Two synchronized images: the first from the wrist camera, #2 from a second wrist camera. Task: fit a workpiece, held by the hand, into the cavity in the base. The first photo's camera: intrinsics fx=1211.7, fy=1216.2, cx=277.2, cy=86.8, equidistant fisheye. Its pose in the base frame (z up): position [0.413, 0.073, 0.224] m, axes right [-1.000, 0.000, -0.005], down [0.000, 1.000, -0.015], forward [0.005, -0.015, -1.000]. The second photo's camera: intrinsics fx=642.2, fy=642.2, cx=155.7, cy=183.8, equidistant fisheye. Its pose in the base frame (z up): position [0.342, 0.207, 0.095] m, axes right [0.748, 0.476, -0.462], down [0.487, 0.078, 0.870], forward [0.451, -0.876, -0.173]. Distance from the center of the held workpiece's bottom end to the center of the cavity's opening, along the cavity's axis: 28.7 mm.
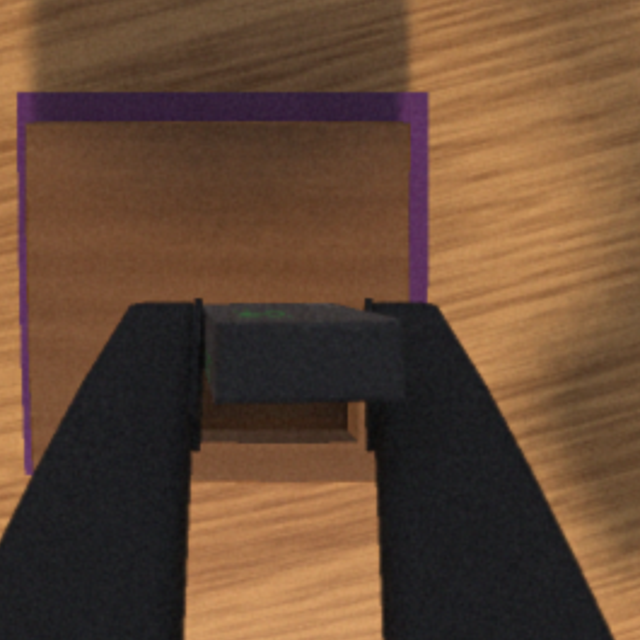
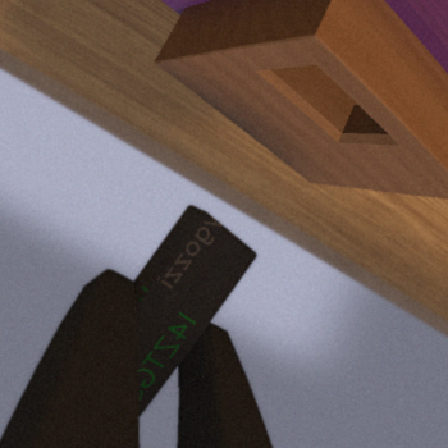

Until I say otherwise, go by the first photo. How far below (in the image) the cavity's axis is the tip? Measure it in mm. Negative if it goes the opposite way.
-13.9

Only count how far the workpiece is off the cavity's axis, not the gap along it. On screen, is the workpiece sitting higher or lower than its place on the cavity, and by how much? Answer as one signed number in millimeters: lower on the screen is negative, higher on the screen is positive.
+13.9 mm

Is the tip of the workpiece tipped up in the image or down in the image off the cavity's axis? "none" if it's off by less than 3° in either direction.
down

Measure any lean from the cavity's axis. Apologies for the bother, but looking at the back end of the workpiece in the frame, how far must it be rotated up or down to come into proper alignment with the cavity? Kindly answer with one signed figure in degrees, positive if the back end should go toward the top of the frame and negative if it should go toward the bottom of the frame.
-7°

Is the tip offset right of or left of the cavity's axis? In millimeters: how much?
0.0 mm

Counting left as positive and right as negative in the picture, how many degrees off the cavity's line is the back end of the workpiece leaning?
-5°

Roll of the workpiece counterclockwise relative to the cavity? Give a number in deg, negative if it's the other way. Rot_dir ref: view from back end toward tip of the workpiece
0
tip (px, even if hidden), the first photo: (266, 331)
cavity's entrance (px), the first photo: (269, 386)
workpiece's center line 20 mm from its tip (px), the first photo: (280, 341)
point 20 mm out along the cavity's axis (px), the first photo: (267, 420)
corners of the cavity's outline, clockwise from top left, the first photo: (189, 339), (349, 339), (348, 433), (190, 432)
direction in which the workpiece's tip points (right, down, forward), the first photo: [-0.09, 0.14, 0.99]
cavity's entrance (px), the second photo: (328, 108)
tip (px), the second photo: (224, 228)
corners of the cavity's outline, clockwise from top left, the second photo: (265, 75), (315, 70), (389, 141), (339, 139)
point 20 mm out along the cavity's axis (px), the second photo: (287, 197)
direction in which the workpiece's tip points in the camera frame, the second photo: [0.59, -0.80, 0.10]
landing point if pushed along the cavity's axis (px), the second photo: (283, 109)
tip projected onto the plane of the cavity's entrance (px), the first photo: (269, 295)
